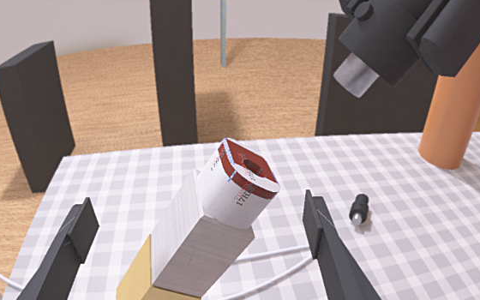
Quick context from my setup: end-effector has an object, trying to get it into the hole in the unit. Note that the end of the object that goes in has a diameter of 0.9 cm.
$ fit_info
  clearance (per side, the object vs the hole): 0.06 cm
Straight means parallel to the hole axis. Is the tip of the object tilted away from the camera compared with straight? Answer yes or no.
yes

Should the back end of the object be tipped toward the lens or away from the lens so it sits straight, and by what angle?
Away from the lens, 11°

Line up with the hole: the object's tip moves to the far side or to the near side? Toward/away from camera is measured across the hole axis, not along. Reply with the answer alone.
far side

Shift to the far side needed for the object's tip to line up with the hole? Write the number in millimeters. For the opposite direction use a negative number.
+27.0
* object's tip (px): [346, 85]
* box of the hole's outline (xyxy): [243, 159, 266, 177]
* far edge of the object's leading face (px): [347, 83]
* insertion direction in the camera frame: [-0.57, 0.73, 0.37]
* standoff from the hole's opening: 42.7 mm
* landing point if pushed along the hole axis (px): [251, 205]
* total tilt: 11°
